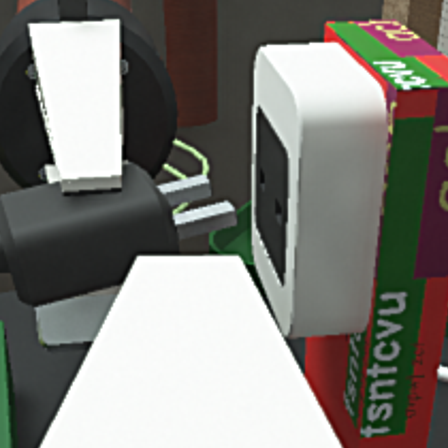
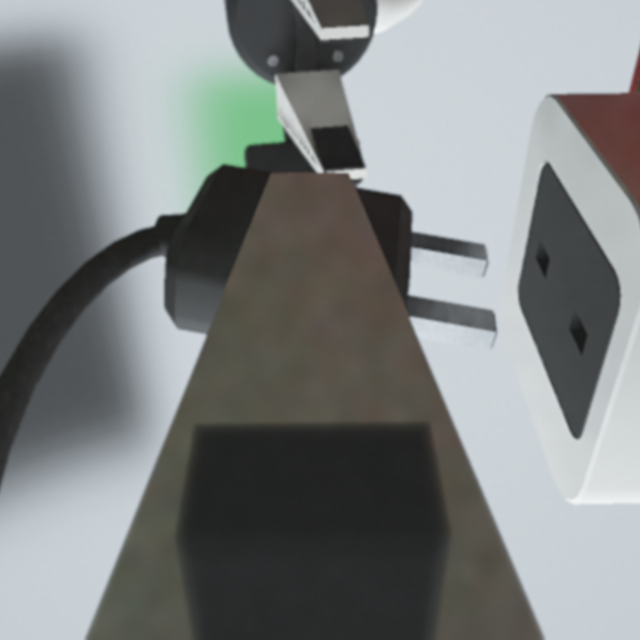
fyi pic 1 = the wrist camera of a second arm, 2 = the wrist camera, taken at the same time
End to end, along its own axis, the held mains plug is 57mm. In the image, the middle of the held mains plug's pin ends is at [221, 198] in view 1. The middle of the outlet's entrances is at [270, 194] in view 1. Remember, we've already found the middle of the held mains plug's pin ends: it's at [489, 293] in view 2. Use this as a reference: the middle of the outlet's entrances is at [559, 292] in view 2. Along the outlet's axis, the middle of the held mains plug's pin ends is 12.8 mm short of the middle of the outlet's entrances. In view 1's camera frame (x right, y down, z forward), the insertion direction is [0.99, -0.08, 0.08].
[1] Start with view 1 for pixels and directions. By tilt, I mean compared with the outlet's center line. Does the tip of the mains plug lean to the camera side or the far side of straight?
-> It leans to the far side, by 6°.

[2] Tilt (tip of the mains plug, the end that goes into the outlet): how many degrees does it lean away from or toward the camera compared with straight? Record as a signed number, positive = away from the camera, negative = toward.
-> 6°

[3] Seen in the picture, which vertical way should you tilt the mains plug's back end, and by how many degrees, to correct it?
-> Up, 10°

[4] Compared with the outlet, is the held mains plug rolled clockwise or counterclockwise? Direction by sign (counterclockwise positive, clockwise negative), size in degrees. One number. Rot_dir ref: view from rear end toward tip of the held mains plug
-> 2

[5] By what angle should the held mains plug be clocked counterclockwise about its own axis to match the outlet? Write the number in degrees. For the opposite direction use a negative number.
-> -2
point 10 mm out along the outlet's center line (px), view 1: [231, 197]
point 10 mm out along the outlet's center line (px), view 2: [504, 293]
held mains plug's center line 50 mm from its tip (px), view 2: [223, 245]
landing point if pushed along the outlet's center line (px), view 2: [558, 292]
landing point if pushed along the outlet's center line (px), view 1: [270, 195]

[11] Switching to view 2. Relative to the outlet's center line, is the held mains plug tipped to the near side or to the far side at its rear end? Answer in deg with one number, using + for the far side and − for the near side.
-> 3

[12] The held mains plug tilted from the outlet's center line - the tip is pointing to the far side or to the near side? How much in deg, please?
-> near side, 3°
